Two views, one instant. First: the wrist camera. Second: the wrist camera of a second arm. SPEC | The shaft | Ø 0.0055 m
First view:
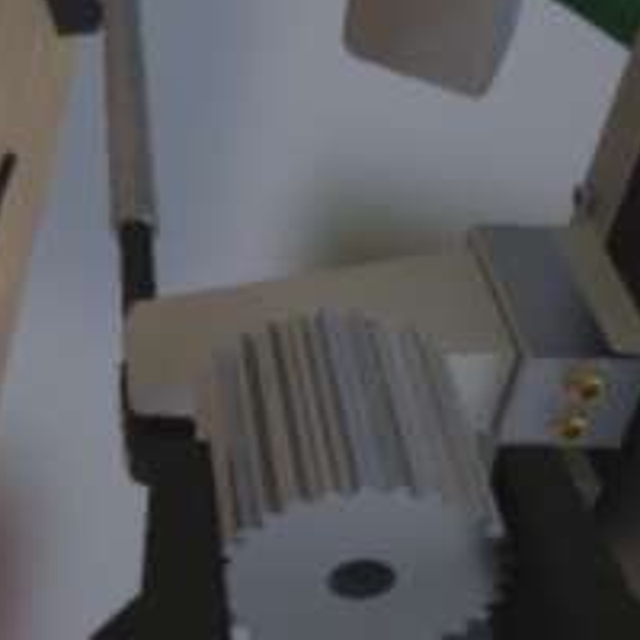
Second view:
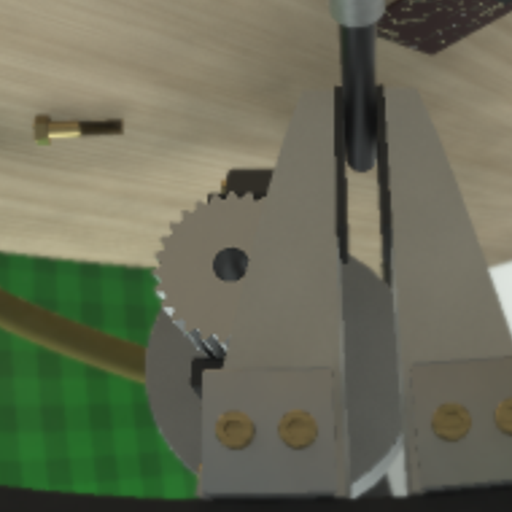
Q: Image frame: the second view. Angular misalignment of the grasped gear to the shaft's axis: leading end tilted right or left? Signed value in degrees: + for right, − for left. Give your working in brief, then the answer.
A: Leading end at [230, 264]
10 mm back along its center line: [240, 282]
If it were straight, that would be at [240, 282]
The difference has a component of 0.0 px right
At about 4.99 px/mm, that's 0.0 / 4.99 = 0.0 mm
Its rear end leans asin(0.0 / 10) = 0° that way
So: 0
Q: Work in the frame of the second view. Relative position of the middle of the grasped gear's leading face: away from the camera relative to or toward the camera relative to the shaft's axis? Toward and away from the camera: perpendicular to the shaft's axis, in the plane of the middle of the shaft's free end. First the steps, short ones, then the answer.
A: The second view: leading end at [230, 264], shaft at [361, 159]
The first view: leading end at [322, 397], shaft at [150, 473]
Let g be the gap along the axis, d the offset away from the second view's camera, and s the offset to the right in the second view
s ≈ -28.2 mm
In the second view it looks 18.6 mm out along the axis: 0.49 g - 0.85 d - 0.18 s = 18.6
In the first view it looks -7.2 mm out along the axis: 0.83 g - 0.19 d + 0.53 s = -7.2
Solving: g = 6.6 mm, d = -12.1 mm
So: Toward
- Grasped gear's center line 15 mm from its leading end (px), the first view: [349, 520]
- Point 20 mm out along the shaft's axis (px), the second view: [363, 205]
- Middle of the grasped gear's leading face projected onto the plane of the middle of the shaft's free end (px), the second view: [224, 250]
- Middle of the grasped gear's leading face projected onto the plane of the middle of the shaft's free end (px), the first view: [312, 350]
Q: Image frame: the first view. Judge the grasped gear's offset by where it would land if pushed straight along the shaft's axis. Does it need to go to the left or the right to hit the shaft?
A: left
